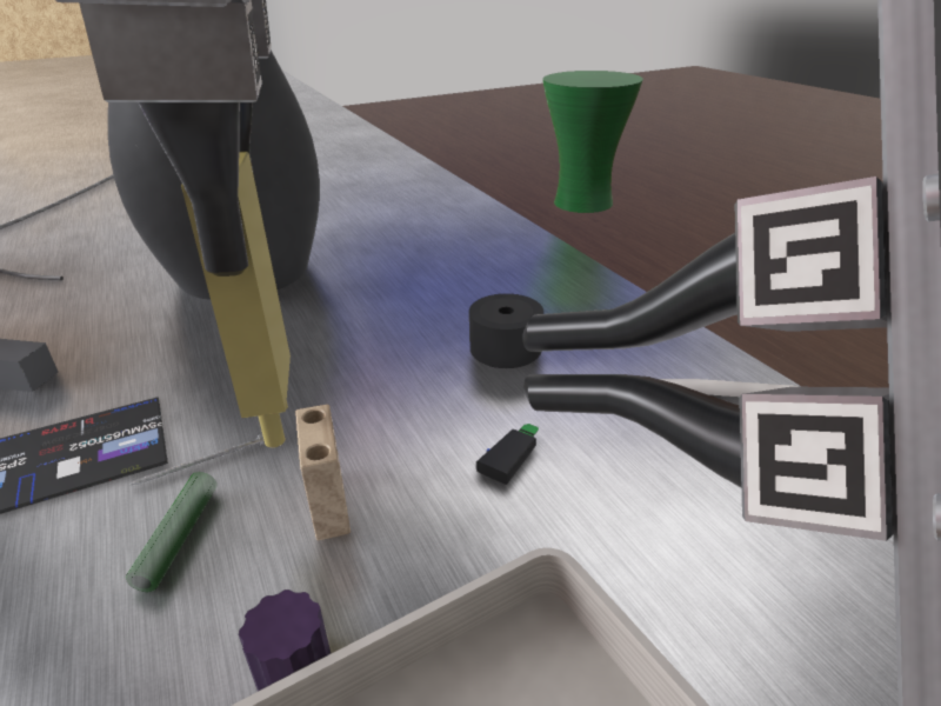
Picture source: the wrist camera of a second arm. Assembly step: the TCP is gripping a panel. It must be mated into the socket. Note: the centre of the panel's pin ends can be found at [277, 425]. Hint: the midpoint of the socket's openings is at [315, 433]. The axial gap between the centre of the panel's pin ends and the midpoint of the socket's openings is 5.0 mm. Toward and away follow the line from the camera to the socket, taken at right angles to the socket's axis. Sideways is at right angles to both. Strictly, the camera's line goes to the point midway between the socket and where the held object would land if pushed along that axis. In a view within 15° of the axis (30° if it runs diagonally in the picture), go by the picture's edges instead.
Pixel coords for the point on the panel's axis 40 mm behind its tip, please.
[250, 307]
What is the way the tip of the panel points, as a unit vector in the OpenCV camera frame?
[0.04, 0.88, 0.48]
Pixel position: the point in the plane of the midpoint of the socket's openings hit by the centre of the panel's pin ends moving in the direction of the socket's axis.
[280, 438]
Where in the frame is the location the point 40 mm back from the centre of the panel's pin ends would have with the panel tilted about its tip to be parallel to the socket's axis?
[250, 311]
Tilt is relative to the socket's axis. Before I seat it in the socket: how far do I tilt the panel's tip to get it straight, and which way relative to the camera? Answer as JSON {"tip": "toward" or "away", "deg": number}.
{"tip": "away", "deg": 3.8}
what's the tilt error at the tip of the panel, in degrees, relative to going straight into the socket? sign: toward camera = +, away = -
+3.8°
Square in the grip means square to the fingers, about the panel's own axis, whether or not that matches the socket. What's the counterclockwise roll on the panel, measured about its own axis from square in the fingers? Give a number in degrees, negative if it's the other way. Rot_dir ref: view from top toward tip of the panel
-0.8
